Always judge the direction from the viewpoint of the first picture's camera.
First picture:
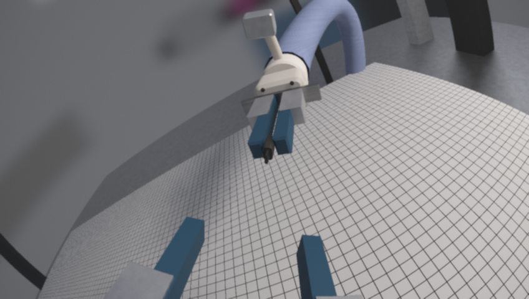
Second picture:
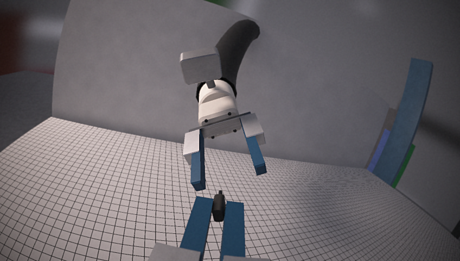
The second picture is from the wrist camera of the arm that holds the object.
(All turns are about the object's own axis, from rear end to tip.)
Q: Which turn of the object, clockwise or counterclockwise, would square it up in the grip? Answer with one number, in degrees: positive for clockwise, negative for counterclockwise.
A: -15
